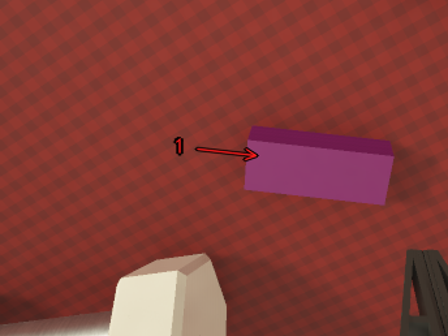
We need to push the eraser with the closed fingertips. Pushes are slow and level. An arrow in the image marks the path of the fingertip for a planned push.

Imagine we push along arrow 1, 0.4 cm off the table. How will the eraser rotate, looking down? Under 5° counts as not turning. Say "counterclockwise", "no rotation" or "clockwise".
no rotation
